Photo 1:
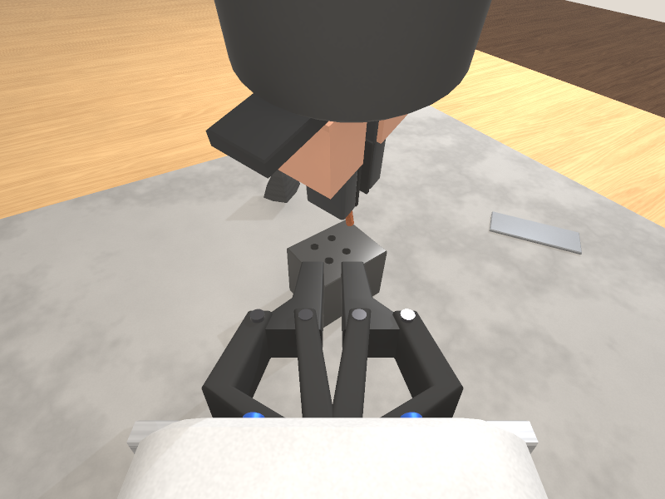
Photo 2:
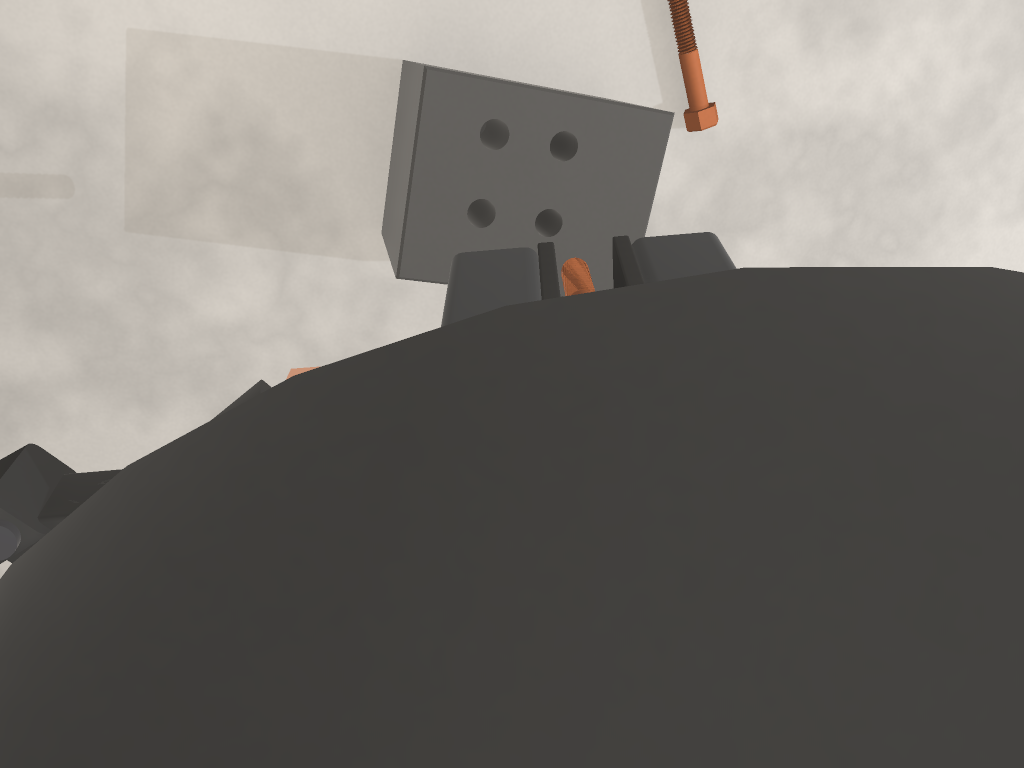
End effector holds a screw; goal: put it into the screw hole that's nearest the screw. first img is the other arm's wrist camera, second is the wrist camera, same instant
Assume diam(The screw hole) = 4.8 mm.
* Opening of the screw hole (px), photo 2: (548, 223)
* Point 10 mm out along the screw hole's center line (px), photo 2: (565, 236)
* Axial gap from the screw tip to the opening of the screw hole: 21.8 mm

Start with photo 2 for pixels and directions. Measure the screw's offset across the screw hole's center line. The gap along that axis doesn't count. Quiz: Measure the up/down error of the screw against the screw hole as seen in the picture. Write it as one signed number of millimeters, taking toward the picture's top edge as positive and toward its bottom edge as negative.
-2.2 mm

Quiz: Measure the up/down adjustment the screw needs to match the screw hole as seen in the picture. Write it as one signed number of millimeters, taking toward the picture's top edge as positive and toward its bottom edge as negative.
+2.2 mm
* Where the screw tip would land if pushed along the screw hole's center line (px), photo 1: (347, 255)
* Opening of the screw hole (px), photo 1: (346, 251)
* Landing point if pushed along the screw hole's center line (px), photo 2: (537, 236)
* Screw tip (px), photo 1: (350, 223)
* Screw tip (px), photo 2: (574, 270)

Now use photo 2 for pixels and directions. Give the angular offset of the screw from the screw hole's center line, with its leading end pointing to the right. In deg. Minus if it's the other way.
13

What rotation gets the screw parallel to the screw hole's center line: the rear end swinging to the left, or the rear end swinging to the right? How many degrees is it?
Right, 13°
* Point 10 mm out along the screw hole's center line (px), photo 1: (347, 237)

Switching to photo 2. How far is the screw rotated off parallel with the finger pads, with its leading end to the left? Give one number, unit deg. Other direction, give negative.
0
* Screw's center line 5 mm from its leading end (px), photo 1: (349, 216)
